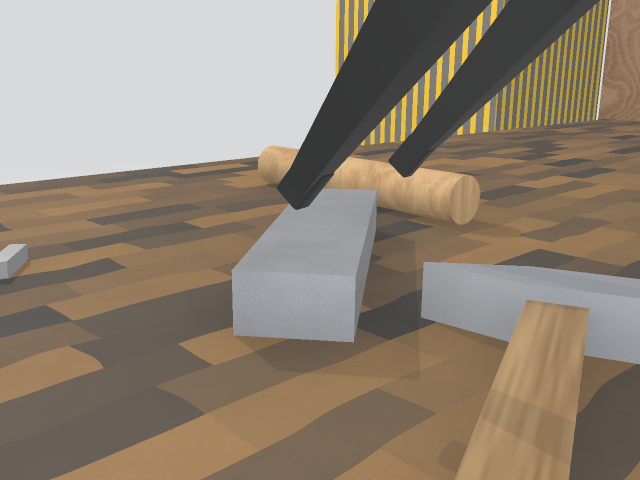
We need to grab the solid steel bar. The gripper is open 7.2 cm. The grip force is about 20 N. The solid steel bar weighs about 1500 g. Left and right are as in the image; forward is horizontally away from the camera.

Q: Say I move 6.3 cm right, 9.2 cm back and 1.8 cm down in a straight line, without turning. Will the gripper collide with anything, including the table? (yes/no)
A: no
